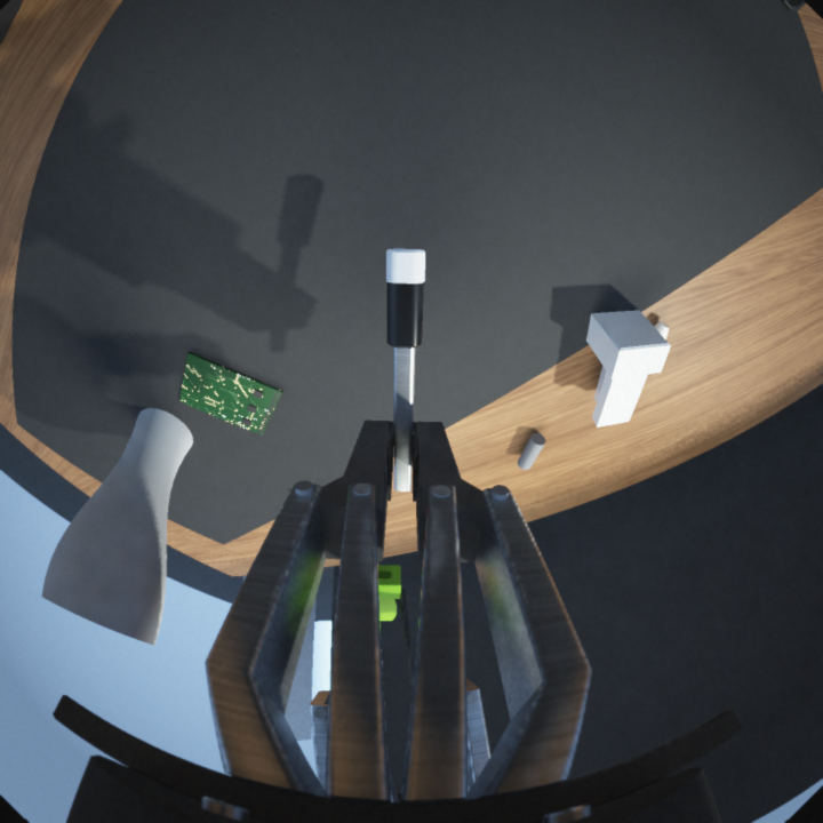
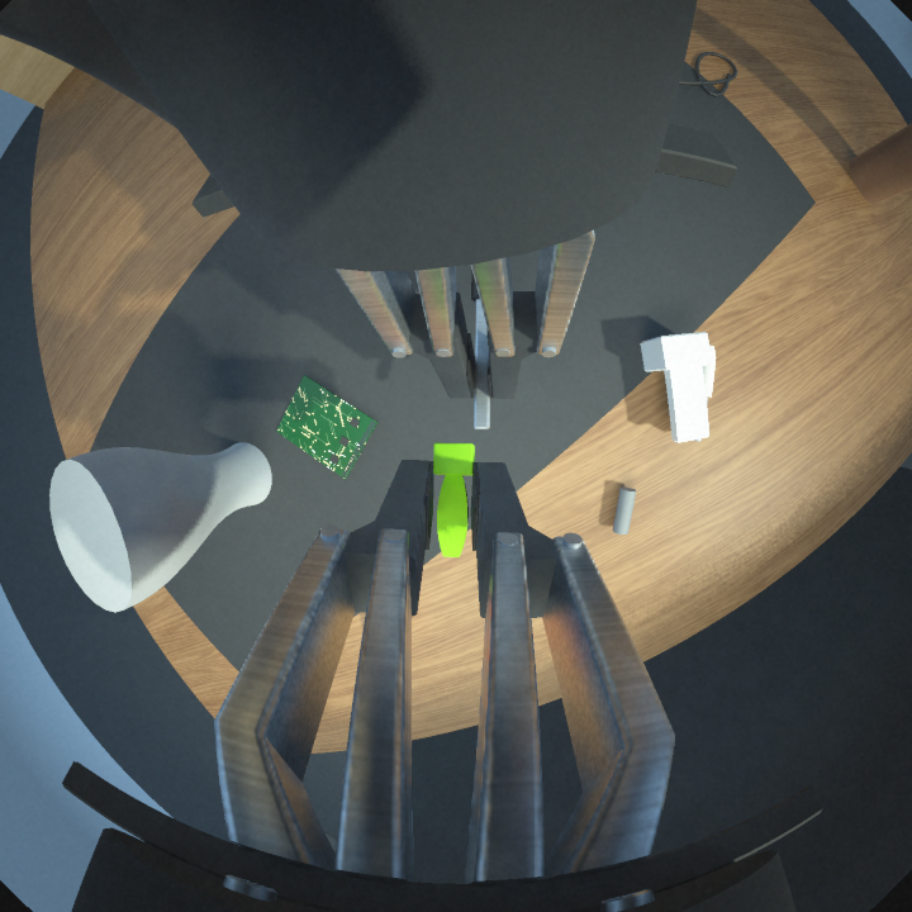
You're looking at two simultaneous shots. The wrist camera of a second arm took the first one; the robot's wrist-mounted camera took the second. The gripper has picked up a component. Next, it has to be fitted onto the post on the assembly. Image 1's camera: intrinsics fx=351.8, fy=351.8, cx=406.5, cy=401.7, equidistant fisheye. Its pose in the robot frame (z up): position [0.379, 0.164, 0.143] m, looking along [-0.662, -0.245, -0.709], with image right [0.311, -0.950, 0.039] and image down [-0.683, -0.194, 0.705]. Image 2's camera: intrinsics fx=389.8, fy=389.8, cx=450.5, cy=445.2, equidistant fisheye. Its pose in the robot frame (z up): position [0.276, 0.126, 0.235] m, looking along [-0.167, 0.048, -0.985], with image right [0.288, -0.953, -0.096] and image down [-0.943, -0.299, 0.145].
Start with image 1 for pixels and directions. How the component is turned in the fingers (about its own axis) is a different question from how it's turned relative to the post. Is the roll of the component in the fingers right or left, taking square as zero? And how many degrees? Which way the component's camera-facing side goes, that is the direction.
7 degrees left
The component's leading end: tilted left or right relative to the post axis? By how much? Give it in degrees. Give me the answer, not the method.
0 degrees
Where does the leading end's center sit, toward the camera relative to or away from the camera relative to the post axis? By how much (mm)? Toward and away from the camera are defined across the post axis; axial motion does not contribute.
34.7 mm toward
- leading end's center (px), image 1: (382,574)
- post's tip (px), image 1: (402,489)
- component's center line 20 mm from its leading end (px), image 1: (384,599)
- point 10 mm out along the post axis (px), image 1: (402,506)
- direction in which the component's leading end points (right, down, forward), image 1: [0.02, -0.88, -0.48]
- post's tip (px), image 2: (481,429)
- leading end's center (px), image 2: (455,444)
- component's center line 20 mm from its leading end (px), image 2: (453,503)
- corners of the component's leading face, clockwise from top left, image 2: (433,442), (473,443), (475,447), (438,446)
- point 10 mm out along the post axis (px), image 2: (481,452)
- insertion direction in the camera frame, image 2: [0.03, -0.99, 0.13]
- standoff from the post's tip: 11.8 mm
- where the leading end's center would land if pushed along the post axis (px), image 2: (456,411)
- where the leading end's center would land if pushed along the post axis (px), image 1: (381,556)
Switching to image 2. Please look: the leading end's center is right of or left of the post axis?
left
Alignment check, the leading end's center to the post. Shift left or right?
right
